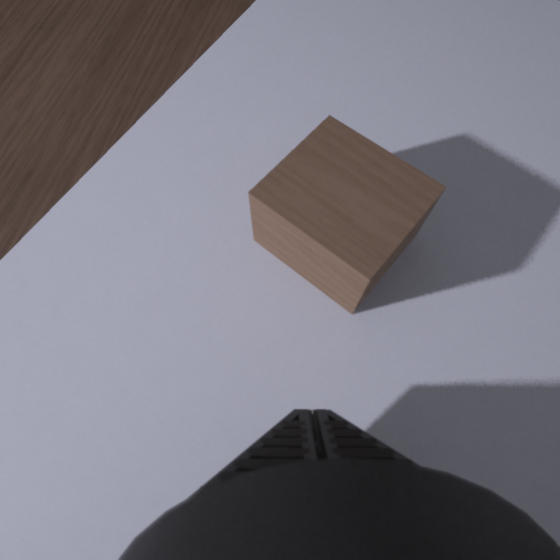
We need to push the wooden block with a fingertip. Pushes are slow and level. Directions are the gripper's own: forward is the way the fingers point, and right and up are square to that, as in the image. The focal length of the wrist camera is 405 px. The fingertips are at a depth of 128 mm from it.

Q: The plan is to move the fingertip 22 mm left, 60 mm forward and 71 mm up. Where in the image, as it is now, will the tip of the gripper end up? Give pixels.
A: (251, 187)

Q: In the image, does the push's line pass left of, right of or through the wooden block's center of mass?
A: Left of it

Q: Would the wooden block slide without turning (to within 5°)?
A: No.
